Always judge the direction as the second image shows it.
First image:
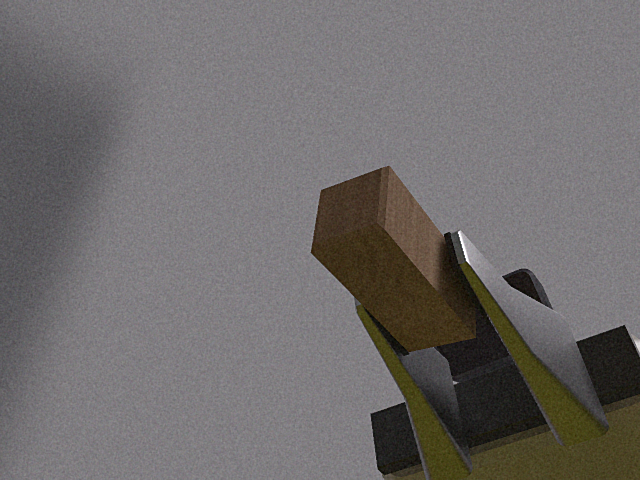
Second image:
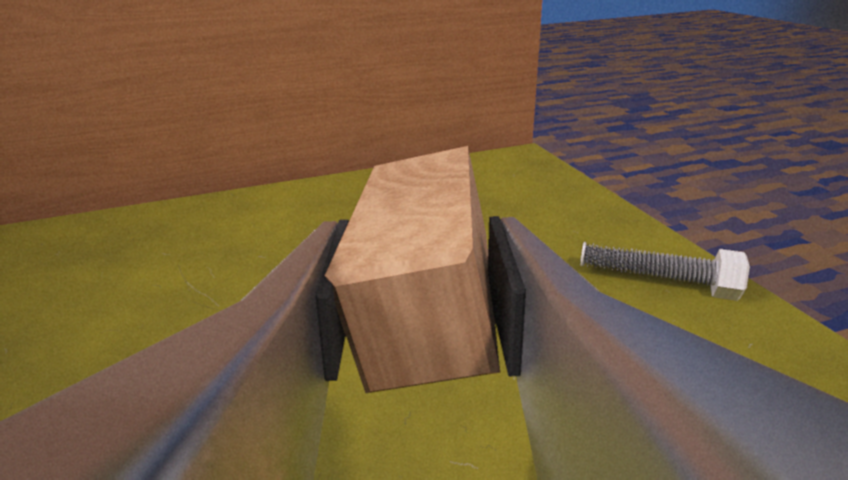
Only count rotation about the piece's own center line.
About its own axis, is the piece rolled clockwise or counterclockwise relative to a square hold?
Counterclockwise
